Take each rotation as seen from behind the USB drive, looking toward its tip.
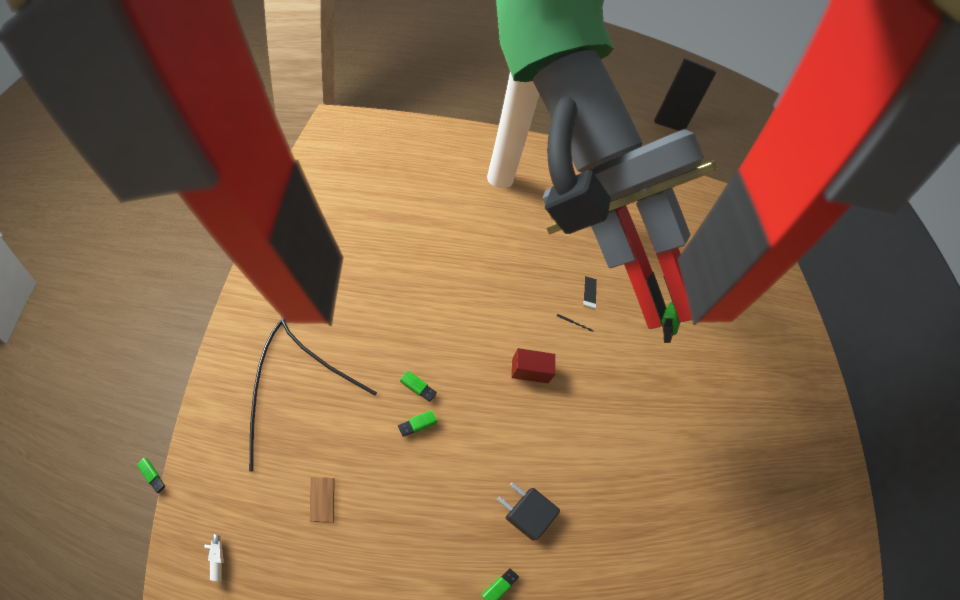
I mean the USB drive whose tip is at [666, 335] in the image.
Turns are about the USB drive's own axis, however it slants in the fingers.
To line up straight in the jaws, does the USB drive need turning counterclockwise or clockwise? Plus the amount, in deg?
16 degrees clockwise

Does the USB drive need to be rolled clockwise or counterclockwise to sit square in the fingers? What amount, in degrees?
16 degrees clockwise
